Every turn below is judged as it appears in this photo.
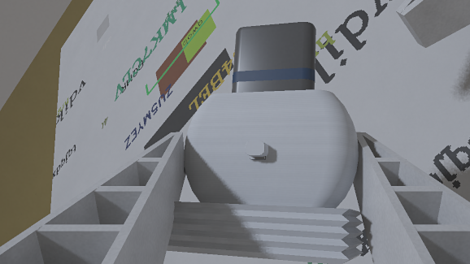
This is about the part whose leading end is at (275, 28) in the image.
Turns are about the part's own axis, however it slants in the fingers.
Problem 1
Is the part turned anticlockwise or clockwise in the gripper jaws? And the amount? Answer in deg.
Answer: anticlockwise, 18°

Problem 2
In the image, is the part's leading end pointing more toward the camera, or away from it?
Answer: away
